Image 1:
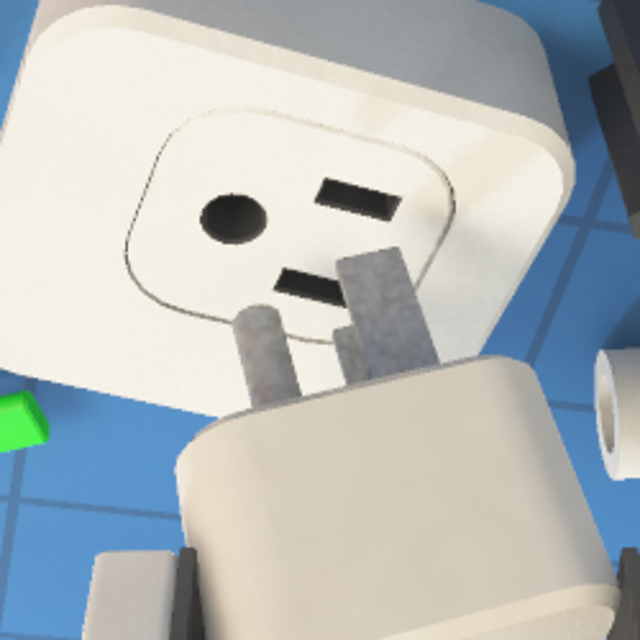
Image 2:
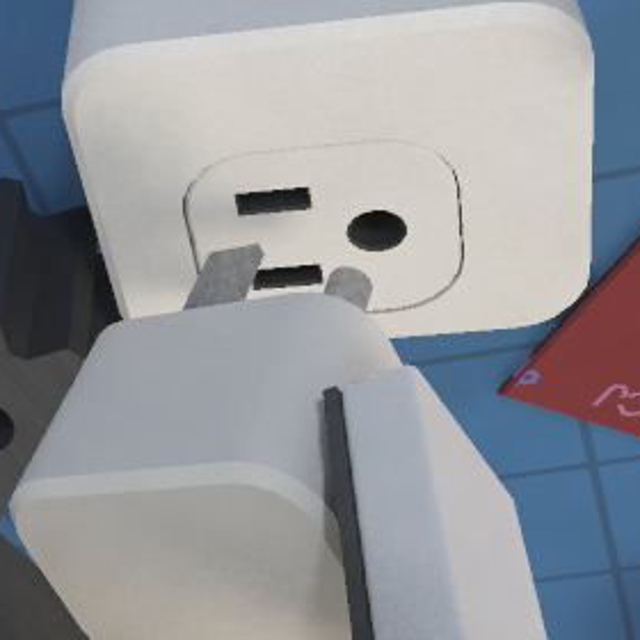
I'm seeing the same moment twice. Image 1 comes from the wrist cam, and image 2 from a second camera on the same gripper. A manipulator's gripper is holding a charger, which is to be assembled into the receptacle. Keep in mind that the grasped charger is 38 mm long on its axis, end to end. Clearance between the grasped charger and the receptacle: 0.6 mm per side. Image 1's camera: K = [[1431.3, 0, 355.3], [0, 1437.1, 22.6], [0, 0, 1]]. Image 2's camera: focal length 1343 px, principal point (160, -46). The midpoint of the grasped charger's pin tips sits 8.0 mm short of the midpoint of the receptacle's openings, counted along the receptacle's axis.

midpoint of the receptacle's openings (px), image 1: (288, 233)
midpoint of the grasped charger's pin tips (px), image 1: (313, 302)
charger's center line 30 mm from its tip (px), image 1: (401, 602)
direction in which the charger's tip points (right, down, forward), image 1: [-0.27, -0.71, 0.65]
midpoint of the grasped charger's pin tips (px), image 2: (303, 288)
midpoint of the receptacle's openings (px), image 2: (325, 236)
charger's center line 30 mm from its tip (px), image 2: (217, 511)
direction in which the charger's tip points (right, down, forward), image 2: [0.35, -0.48, 0.81]
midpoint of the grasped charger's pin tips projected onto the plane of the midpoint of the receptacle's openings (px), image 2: (299, 233)
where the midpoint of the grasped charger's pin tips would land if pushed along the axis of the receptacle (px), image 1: (311, 245)
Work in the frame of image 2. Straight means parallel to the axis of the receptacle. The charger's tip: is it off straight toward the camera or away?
Away, by 7.5°.
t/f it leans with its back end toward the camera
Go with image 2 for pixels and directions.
true
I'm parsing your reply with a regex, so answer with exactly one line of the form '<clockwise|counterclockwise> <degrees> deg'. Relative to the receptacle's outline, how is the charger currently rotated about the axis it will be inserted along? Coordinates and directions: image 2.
counterclockwise 20.6 deg
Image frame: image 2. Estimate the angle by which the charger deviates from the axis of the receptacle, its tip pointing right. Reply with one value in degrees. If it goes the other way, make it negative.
17.6
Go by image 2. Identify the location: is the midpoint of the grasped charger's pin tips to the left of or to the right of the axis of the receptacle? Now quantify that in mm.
left, 2.8 mm
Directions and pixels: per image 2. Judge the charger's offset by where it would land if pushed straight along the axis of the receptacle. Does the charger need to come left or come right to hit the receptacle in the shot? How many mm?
Right, 2.8 mm
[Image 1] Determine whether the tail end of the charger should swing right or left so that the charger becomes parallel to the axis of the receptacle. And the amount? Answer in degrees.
left, 13.3°
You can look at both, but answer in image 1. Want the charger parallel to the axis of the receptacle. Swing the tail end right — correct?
no
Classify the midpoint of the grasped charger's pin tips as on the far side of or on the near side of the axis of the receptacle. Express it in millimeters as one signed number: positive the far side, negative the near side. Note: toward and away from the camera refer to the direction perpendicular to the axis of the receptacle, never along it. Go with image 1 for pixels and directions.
1.8
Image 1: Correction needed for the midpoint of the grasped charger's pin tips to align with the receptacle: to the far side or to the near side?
near side
